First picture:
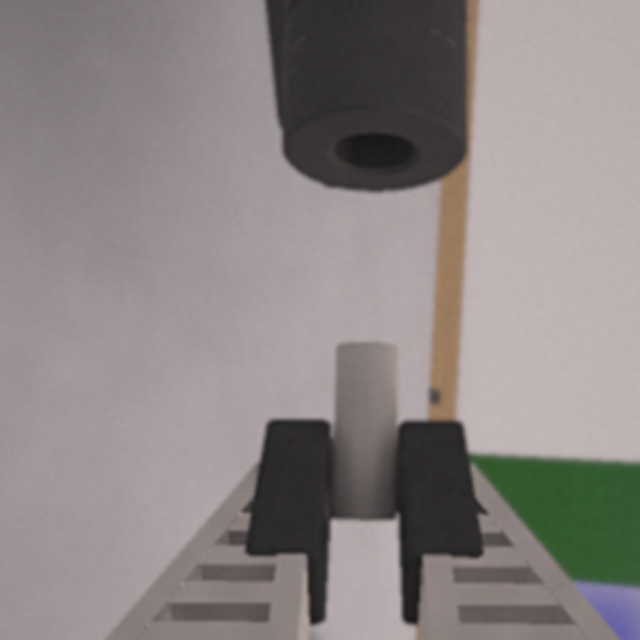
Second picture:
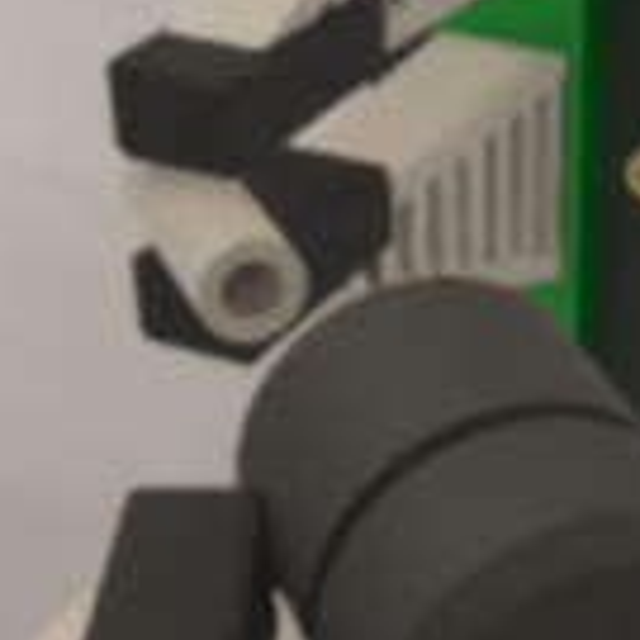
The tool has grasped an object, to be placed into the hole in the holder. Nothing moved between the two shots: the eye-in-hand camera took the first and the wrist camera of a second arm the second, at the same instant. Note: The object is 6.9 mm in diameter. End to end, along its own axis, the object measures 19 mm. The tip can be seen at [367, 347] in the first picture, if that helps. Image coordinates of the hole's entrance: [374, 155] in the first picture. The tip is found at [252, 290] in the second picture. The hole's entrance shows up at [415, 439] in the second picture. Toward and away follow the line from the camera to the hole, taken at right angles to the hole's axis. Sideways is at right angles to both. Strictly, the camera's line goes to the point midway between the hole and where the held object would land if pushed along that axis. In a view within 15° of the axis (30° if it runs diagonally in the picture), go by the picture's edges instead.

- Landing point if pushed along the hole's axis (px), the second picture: [350, 460]
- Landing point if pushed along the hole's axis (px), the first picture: [370, 170]
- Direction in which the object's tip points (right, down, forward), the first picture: [0.02, -1.00, 0.07]
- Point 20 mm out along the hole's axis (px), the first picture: [372, 338]
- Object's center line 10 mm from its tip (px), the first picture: [365, 439]
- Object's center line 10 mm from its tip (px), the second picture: [205, 225]
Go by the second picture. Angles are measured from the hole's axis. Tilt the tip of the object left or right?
Left
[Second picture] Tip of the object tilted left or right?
Right
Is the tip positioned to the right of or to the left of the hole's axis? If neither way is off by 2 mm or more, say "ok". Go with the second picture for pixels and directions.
Left
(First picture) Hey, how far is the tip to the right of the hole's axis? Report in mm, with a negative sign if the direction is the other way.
-0.5
